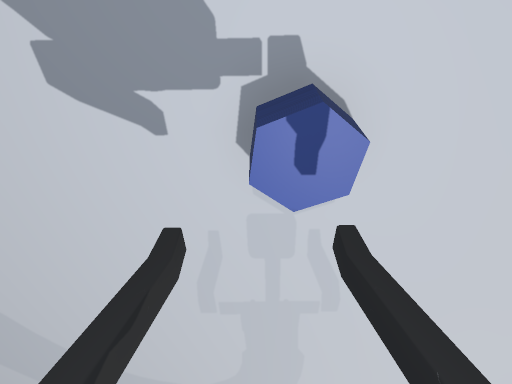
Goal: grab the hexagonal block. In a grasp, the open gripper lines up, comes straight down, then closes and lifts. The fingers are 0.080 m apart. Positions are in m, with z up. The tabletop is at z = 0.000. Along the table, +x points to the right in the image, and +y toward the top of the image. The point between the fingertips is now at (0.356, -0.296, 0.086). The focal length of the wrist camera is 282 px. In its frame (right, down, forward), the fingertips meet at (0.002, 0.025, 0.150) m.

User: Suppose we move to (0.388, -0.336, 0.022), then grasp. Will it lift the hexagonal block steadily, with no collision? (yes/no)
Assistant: no

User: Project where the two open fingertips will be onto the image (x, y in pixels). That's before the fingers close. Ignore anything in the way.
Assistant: (247, 217) and (346, 215)

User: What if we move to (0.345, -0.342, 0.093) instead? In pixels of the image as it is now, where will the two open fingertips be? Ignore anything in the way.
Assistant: (174, 301) and (305, 299)

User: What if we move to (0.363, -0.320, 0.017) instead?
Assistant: (215, 197) and (318, 195)

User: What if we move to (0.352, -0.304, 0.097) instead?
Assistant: (172, 265) and (327, 263)

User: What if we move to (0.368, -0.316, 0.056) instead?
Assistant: (215, 227) and (336, 225)

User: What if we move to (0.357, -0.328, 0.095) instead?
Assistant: (190, 290) and (329, 288)

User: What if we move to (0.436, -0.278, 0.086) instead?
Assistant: (338, 213) and (500, 211)

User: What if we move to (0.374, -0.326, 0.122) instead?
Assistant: (214, 335) and (377, 333)

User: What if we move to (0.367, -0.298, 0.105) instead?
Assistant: (198, 269) and (364, 267)
